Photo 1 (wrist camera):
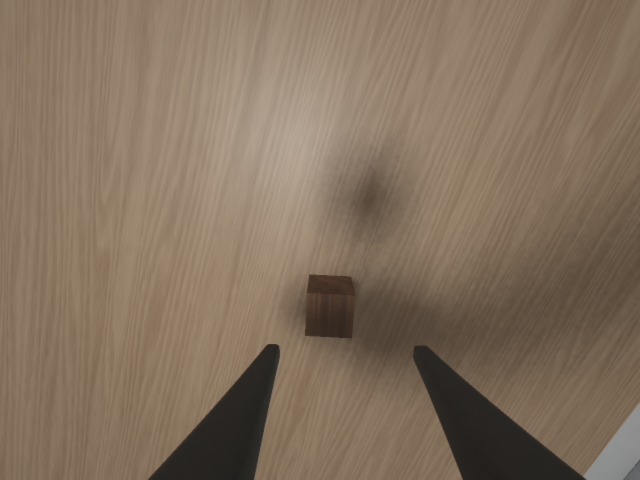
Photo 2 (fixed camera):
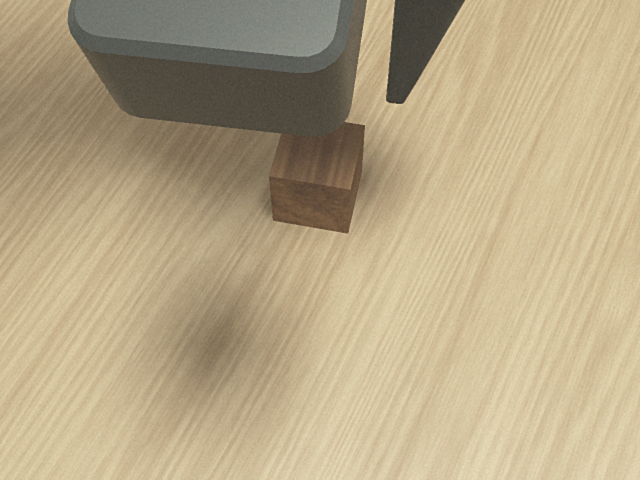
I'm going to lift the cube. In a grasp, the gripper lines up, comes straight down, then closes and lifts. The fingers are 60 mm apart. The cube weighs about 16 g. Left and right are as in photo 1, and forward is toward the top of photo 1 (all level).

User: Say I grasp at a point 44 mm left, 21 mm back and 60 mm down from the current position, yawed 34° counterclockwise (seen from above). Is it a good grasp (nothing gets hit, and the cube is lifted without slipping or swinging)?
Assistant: No.
